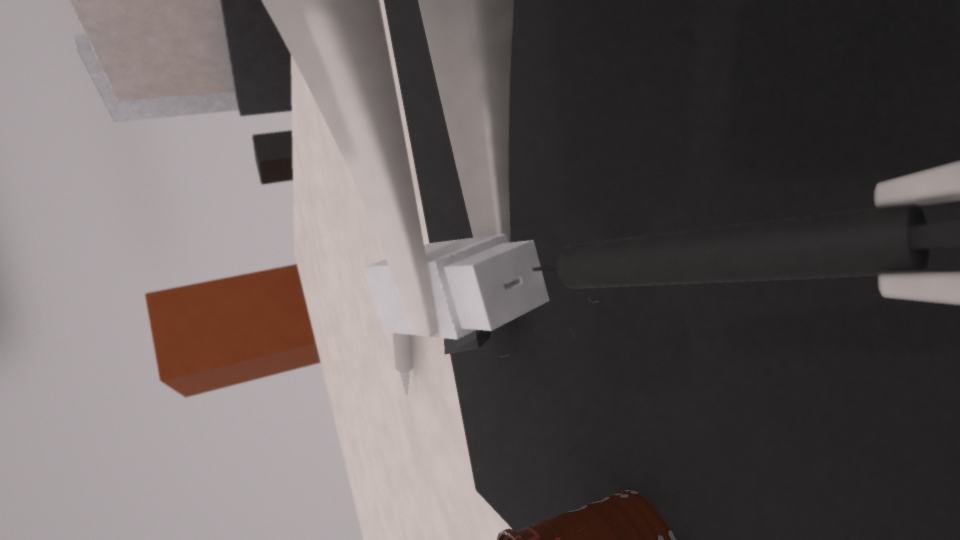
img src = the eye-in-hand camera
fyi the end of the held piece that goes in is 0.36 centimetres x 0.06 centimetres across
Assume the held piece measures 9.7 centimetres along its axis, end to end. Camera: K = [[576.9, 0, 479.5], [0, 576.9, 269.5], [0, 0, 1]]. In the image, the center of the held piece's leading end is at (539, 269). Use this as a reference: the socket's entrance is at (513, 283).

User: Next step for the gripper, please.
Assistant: Turn the held piece 17 deg counterclockwise, as seen from its tail end. Move the held piece 2.3 mm down in the image and 2.1 mm closer to the camera. Then guide it straight in.
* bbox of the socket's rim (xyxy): [504, 278, 521, 289]
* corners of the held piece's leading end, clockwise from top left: (532, 267), (547, 267), (547, 270), (532, 271)
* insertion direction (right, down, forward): [-0.62, 0.03, 0.79]
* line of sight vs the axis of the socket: 41 deg
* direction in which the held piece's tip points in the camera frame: [-0.64, 0.06, 0.77]
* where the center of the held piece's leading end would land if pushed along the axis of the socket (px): (521, 270)
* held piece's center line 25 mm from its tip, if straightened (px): (669, 262)
